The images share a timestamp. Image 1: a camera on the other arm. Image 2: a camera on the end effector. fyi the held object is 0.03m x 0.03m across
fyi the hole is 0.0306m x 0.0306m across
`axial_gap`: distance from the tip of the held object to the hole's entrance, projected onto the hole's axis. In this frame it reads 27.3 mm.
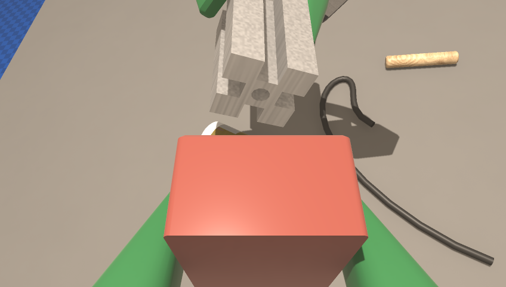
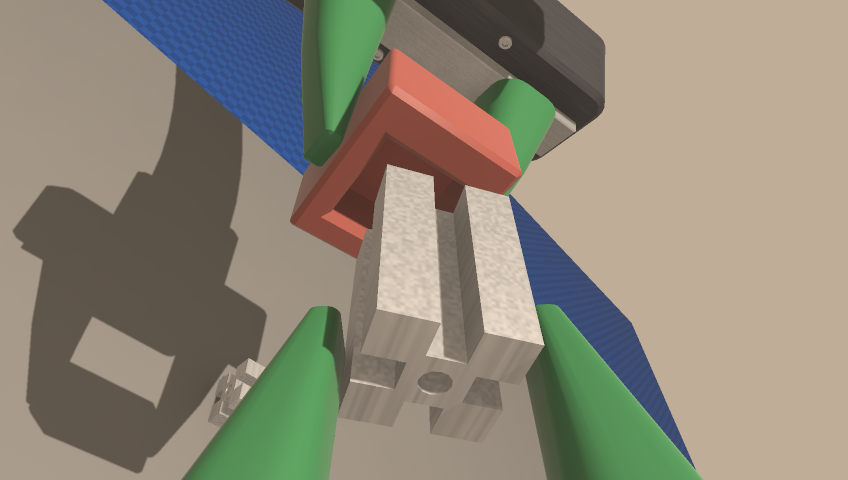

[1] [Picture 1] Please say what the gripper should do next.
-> Roll the held object 19° clockwise, as seen from its rear end. Move the held object 0.6 mm left and 13.4 mm to the far side. Then guide it straight in.
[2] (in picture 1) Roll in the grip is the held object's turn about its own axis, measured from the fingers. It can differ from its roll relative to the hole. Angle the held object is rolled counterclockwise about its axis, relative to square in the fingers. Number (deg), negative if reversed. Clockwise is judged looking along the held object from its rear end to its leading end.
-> -18
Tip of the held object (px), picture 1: [260, 94]
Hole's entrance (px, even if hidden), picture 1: [260, 181]
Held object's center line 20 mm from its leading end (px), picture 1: [259, 55]
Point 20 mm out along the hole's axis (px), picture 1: [259, 133]
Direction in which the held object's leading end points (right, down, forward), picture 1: [0.00, 0.83, -0.56]
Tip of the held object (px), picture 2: [429, 230]
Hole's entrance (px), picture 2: [401, 206]
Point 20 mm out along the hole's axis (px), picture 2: [399, 247]
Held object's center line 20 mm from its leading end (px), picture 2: [431, 284]
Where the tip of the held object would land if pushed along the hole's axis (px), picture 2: [427, 173]
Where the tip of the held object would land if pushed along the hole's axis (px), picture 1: [261, 161]
